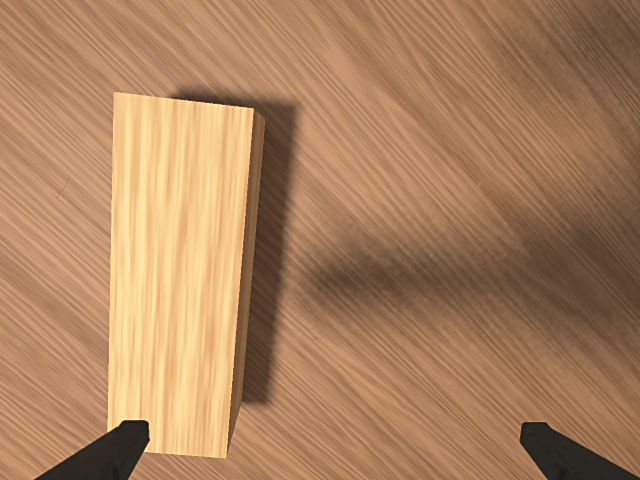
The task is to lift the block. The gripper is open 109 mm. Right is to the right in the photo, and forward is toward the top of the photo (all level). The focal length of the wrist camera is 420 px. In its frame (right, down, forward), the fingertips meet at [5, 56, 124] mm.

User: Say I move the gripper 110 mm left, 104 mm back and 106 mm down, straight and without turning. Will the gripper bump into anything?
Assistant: No.

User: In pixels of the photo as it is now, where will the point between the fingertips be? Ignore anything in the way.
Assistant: [134, 478]
